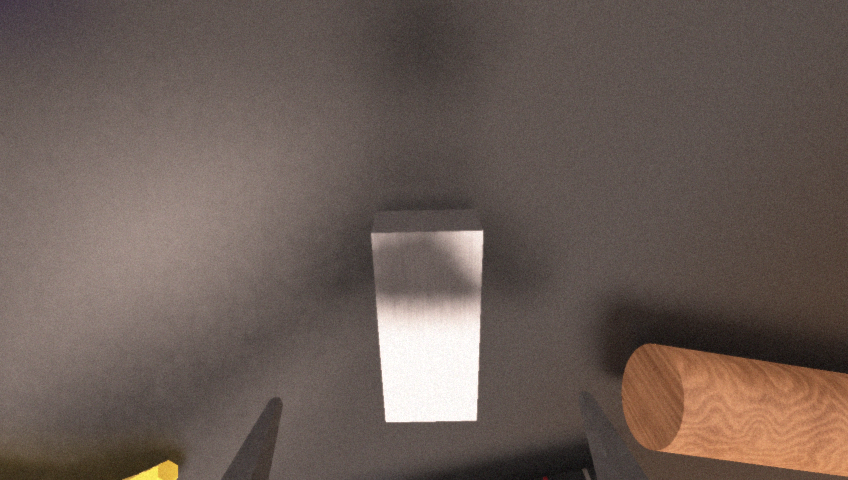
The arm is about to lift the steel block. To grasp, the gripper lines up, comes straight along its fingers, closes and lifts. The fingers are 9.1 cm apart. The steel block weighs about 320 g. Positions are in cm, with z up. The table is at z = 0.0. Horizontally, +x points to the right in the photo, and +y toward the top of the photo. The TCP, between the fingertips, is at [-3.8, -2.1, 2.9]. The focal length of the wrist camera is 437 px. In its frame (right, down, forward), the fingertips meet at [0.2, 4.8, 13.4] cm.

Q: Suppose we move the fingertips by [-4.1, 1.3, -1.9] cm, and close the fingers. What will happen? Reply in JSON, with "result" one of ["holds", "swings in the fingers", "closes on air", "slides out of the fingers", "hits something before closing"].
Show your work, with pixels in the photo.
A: Open fingertips: [168, 330] and [442, 325]
Their height above the table: 1.1 cm
Way in: a finger hits the steel block at [442, 347].
Answer: {"result": "hits something before closing"}
